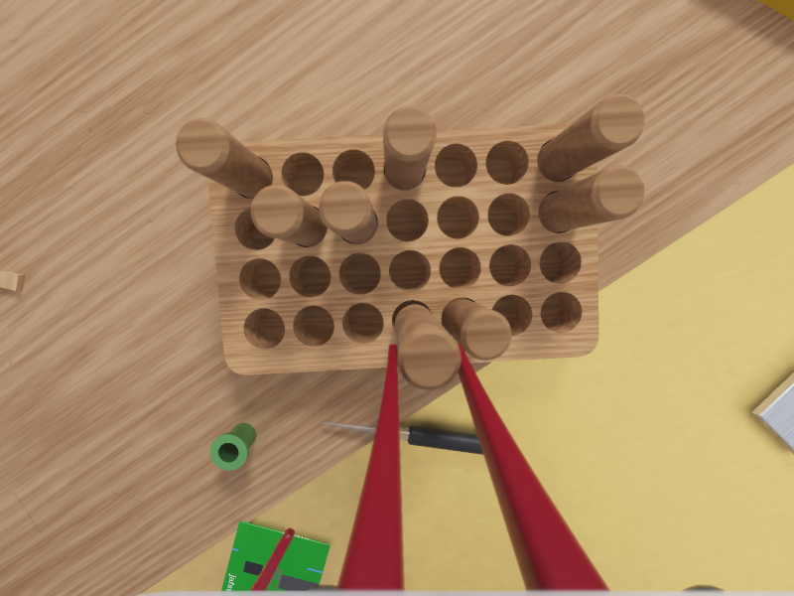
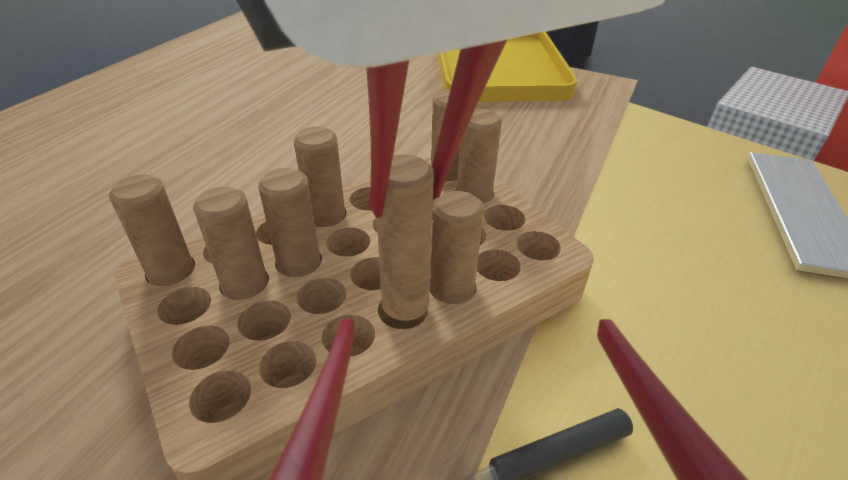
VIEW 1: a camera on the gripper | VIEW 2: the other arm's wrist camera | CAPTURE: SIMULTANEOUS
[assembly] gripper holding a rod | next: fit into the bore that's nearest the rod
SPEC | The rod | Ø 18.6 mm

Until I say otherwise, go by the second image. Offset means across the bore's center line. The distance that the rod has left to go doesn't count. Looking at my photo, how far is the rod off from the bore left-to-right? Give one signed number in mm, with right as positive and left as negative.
+1.0 mm
